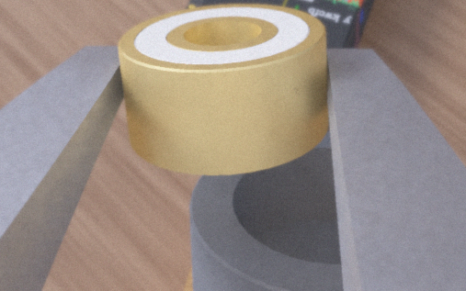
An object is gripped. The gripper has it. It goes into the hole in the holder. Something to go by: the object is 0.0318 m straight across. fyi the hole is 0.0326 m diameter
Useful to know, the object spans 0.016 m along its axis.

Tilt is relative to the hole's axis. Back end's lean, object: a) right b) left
b

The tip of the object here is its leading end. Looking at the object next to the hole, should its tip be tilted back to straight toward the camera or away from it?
Its tip should be tilted back away from the camera.

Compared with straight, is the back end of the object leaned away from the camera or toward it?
Away from the camera

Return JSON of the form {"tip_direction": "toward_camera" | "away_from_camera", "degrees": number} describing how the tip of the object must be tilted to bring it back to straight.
{"tip_direction": "away_from_camera", "degrees": 3}

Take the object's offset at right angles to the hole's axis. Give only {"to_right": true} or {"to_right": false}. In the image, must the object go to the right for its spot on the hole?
{"to_right": true}

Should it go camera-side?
Yes.
